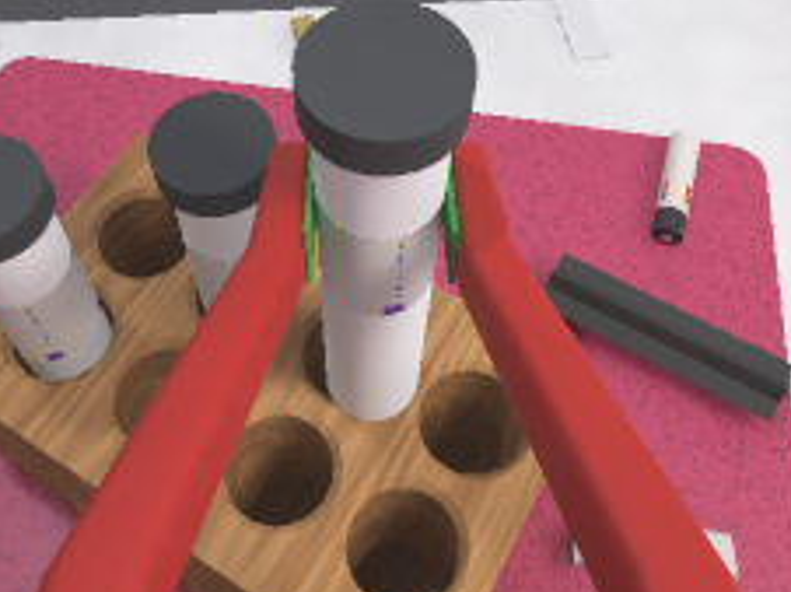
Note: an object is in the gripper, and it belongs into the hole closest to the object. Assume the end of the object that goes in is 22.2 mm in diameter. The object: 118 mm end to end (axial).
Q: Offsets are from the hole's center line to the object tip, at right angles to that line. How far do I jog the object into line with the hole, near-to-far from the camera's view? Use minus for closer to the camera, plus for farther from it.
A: +7.9 mm
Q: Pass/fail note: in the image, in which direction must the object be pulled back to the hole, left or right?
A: Left
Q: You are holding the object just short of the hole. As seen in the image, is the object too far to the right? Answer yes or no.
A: Yes
